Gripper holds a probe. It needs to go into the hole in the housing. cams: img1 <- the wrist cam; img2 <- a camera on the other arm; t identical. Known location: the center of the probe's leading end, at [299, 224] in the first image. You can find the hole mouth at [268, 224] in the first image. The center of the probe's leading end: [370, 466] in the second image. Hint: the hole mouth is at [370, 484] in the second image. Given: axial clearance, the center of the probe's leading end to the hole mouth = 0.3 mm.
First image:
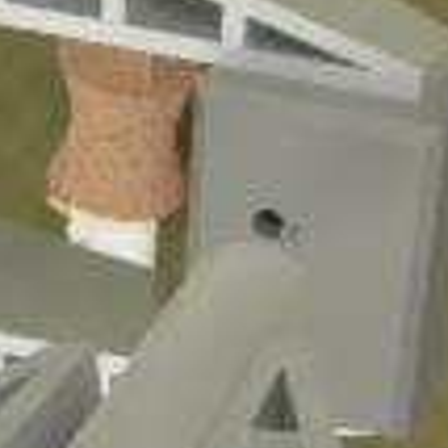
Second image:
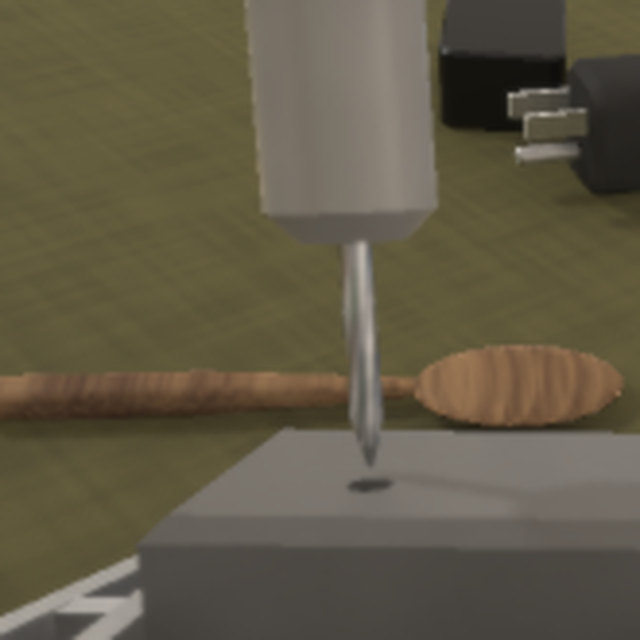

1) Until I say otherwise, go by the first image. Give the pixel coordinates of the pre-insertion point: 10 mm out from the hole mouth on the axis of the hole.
[230, 272]
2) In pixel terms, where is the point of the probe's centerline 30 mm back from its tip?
[209, 380]
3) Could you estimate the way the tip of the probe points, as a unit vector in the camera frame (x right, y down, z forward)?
[0.06, -0.37, 0.93]
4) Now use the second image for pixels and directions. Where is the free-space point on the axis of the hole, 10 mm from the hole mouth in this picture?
[361, 335]
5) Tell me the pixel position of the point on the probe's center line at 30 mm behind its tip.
[337, 12]
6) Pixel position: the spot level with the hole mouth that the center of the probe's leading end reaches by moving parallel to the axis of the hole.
[370, 471]
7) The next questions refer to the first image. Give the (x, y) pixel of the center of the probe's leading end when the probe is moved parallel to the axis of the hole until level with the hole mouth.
[301, 222]
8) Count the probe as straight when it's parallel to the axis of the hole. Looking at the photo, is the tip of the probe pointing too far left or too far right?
It's pointing too far left.
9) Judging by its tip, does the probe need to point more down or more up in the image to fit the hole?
up
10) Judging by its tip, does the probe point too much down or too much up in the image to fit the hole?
down
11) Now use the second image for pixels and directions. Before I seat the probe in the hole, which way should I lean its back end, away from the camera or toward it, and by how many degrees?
Toward the camera, by 4.8 degrees.
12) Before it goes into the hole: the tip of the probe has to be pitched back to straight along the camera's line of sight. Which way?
Away from the lens
